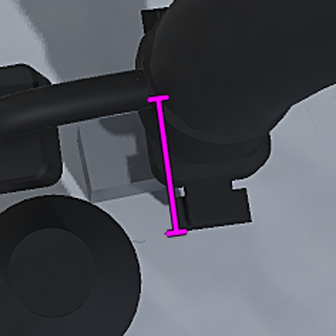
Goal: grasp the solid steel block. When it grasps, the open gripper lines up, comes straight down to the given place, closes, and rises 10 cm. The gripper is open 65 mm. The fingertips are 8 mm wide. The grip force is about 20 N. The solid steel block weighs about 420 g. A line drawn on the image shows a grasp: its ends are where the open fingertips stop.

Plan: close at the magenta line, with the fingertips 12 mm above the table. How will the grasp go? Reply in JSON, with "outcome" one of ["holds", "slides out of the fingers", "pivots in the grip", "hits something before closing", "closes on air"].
{"outcome": "holds"}
